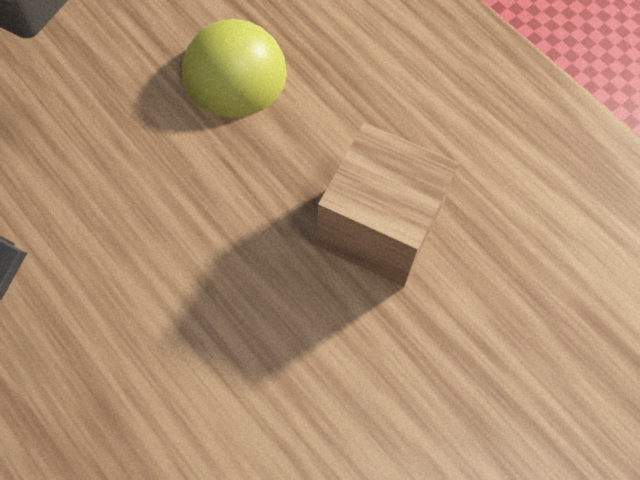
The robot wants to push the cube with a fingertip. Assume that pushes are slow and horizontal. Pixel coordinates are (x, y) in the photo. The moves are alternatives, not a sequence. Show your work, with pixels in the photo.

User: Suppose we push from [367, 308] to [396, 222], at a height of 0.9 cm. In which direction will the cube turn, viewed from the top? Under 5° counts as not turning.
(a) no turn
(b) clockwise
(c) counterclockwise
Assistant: Center of mass: [384, 207]
Looking along the push, its line passes 0.8 cm right of the center of mass.
Pushing on the right turns it counterclockwise.
Answer: c

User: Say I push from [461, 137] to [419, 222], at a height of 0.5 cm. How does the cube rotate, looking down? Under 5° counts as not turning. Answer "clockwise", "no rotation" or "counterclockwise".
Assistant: Center of mass: [384, 207]
Looking along the push, its line passes 1.9 cm left of the center of mass.
Pushing on the left turns it clockwise.
Answer: clockwise

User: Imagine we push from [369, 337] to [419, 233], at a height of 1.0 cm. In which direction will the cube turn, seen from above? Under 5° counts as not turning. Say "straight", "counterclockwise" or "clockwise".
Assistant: Center of mass: [384, 207]
Looking along the push, its line passes 2.2 cm right of the center of mass.
Pushing on the right turns it counterclockwise.
Answer: counterclockwise
